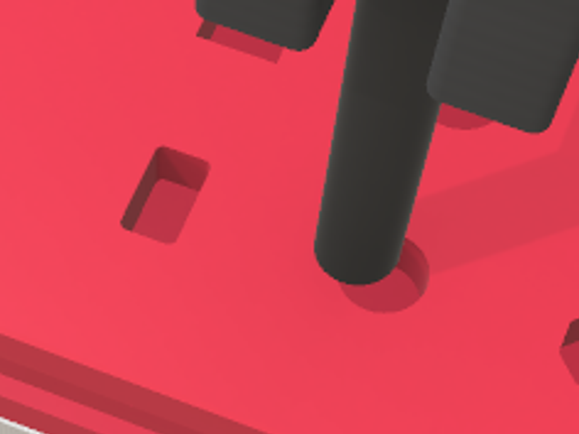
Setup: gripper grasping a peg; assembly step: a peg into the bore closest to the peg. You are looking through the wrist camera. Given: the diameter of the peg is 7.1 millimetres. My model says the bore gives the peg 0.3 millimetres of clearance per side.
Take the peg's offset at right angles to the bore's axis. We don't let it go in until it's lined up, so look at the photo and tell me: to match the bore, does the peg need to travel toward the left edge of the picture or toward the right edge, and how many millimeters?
Toward the right edge, 3 mm
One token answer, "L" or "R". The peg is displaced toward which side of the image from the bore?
L
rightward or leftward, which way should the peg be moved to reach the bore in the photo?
rightward
